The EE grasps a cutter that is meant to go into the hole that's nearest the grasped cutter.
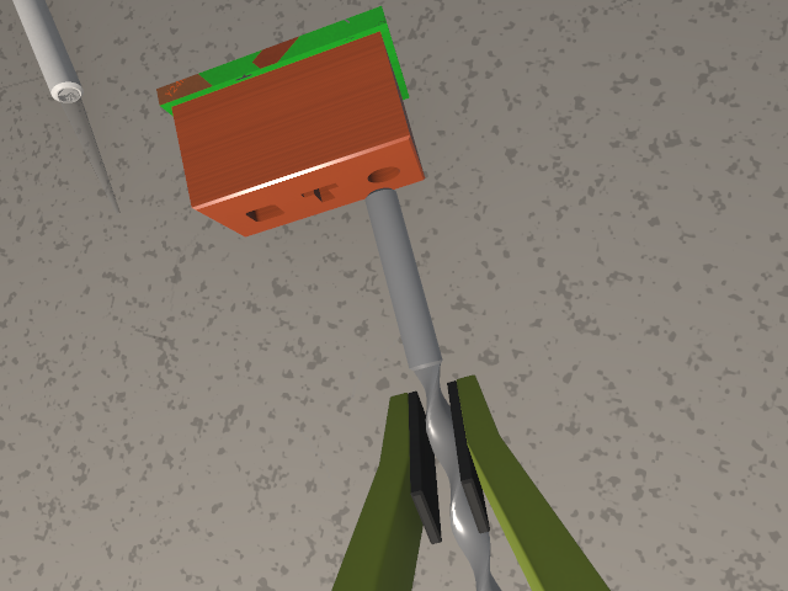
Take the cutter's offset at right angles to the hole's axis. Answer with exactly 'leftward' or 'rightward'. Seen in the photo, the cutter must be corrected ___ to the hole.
rightward

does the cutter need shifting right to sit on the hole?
yes
